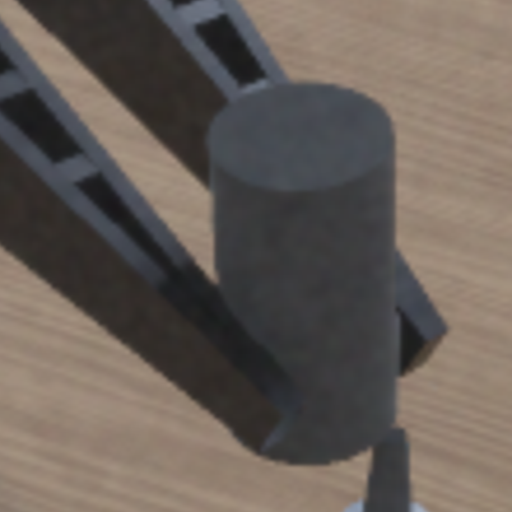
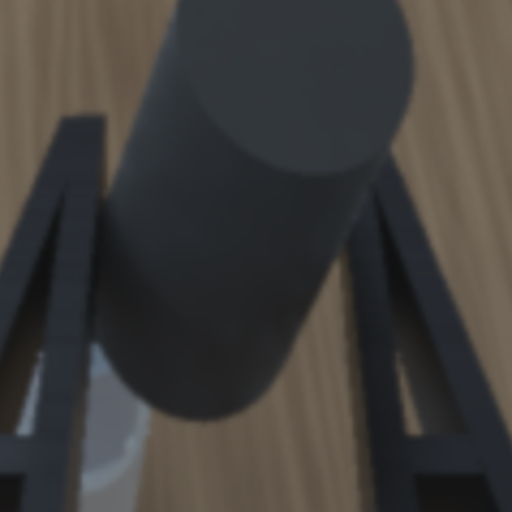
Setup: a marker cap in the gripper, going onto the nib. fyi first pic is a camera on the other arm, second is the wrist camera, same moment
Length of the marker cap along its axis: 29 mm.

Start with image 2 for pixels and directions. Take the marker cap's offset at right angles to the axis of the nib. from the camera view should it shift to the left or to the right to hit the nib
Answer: to the left
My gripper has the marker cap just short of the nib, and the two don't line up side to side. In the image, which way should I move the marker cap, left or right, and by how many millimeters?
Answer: Left, 6.8 mm
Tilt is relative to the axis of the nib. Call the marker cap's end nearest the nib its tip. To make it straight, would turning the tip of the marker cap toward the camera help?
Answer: No
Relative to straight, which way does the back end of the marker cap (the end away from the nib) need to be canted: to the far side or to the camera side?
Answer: Camera side
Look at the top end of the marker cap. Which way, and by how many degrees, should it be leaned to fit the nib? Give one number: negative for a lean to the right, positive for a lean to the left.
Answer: +7°
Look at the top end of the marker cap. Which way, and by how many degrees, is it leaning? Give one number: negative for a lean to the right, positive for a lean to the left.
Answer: -7°
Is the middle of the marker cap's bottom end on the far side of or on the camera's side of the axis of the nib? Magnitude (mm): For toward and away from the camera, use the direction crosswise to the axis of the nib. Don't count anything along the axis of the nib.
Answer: Camera's side, 3.2 mm
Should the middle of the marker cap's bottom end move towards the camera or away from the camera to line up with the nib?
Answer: Away
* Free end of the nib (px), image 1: (391, 434)
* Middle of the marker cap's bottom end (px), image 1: (310, 411)
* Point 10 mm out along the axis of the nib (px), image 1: (396, 337)
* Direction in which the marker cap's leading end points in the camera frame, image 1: [0.09, 0.73, 0.67]
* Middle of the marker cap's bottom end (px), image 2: (191, 286)
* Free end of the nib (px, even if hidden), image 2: (101, 238)
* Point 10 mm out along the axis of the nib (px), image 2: (111, 164)
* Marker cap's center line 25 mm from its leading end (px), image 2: (279, 75)
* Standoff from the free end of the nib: 3.7 mm
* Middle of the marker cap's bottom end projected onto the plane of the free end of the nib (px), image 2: (186, 313)
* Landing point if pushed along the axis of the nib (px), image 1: (309, 446)
